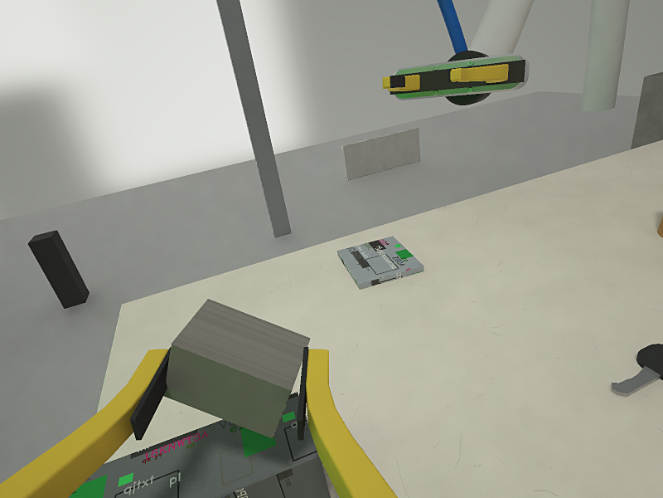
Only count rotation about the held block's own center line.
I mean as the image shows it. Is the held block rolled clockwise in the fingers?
yes
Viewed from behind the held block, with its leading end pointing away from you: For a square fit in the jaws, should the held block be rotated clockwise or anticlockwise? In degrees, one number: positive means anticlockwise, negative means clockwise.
+18
